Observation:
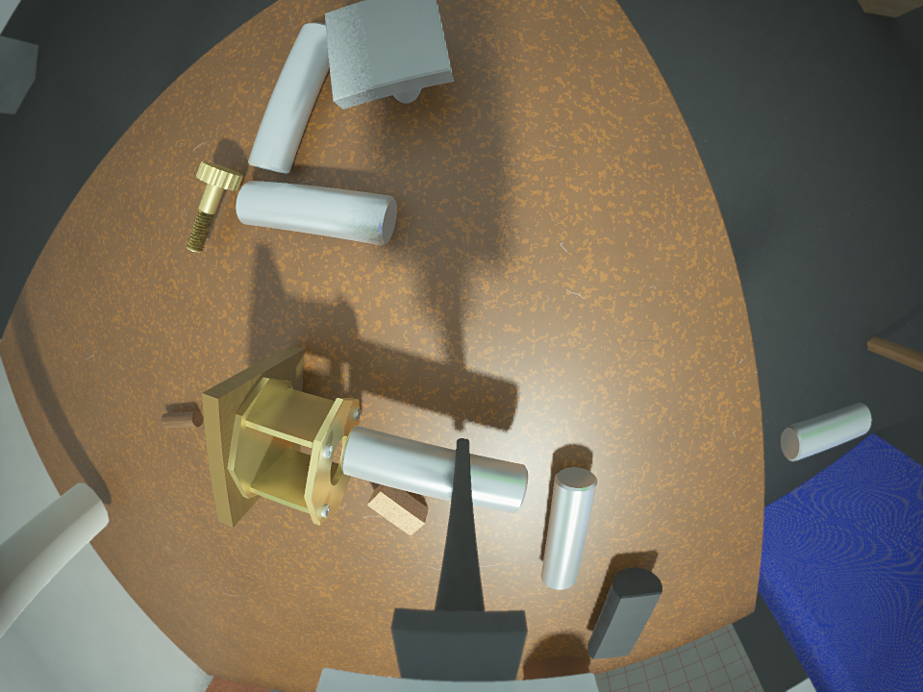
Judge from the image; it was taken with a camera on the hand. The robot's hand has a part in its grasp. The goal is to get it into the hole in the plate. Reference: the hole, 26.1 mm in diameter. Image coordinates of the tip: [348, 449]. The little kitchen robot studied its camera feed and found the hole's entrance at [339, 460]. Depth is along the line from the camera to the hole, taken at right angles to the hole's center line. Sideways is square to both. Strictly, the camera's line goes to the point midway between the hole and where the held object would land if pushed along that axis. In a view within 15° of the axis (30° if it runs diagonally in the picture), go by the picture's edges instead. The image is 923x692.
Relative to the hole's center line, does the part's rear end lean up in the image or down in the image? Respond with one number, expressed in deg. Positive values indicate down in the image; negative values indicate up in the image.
0

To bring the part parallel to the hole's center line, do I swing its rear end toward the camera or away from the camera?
toward

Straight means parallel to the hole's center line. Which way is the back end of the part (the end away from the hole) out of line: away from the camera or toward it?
Away from the camera
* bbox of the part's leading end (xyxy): [341, 427, 355, 470]
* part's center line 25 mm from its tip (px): [397, 462]
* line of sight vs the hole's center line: 74°
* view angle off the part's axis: 78°
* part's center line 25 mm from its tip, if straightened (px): [397, 461]
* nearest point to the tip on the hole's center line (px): [346, 462]
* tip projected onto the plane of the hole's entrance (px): [342, 447]
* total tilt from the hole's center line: 3°
